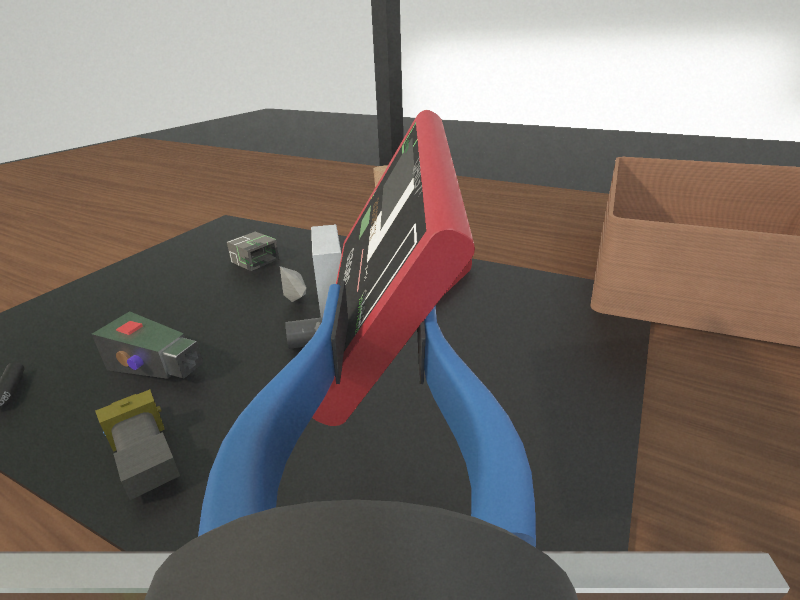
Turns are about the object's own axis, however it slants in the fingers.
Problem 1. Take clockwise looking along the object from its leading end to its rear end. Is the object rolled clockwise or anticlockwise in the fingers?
anticlockwise
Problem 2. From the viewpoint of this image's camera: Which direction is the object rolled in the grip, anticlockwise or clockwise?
clockwise
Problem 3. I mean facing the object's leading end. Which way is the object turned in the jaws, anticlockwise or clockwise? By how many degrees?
anticlockwise, 30 deg
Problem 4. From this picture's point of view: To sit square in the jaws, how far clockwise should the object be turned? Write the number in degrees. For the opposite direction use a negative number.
-30
